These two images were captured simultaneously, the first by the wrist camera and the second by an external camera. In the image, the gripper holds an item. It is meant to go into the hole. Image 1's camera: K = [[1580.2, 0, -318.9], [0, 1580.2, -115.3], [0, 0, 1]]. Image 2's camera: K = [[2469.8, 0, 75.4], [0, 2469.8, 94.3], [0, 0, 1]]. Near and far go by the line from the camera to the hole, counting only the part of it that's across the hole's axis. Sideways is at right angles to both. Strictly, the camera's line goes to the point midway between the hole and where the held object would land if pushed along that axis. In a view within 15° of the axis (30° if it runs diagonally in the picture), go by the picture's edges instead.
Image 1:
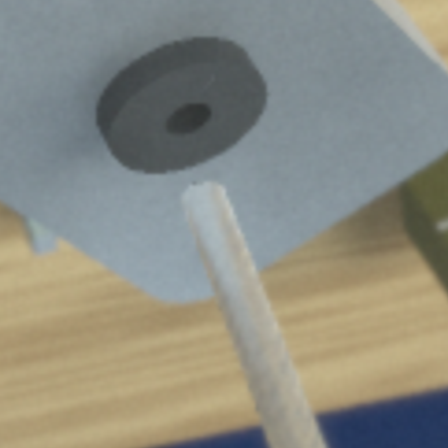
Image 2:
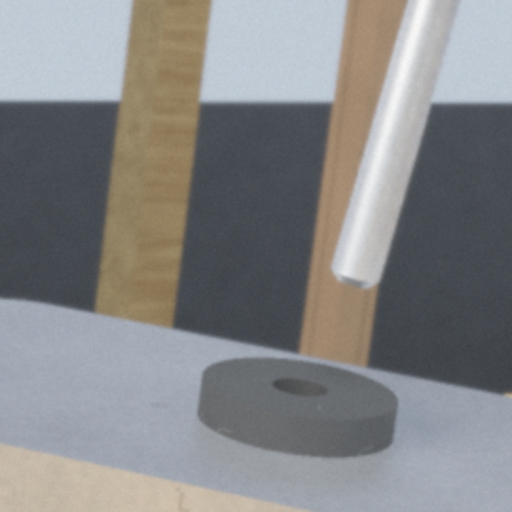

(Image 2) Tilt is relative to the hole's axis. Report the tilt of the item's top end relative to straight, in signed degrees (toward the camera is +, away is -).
-4°
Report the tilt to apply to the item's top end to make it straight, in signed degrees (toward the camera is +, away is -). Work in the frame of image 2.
+4°
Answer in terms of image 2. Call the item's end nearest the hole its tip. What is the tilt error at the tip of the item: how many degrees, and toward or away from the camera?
4° toward the camera
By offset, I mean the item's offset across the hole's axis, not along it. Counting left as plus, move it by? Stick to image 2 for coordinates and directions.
3.4 mm
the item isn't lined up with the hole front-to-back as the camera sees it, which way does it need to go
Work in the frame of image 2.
forward, toward the camera
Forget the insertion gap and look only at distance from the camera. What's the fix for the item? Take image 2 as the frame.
Move it toward the camera.
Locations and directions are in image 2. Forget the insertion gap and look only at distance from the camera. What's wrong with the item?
Too far from the camera.
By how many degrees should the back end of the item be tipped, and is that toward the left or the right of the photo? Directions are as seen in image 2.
8°, toward the left.
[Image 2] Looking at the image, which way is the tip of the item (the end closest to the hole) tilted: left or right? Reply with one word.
left
